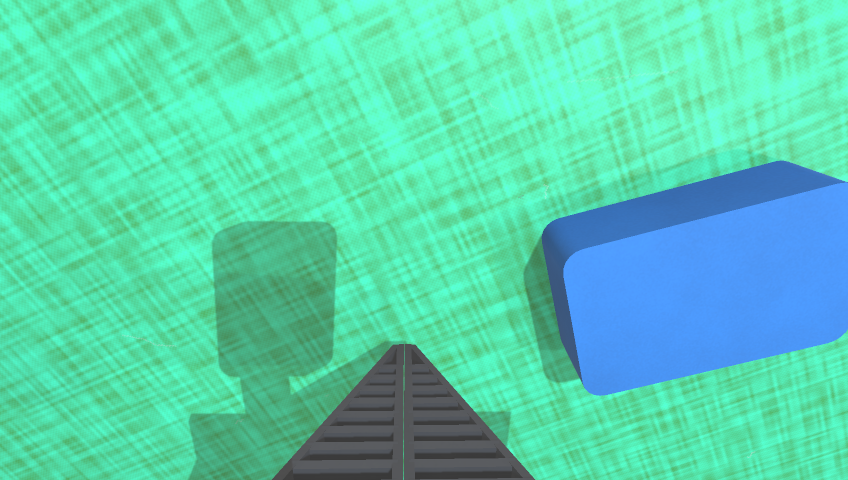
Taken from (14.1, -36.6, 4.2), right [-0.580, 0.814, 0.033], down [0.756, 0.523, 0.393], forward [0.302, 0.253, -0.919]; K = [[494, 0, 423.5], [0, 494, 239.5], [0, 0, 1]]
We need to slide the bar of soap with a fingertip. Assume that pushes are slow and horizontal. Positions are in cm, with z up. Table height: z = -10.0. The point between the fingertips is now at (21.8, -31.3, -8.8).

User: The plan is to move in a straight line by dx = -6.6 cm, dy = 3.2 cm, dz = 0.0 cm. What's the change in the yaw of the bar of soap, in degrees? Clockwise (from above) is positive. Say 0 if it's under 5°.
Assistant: 19
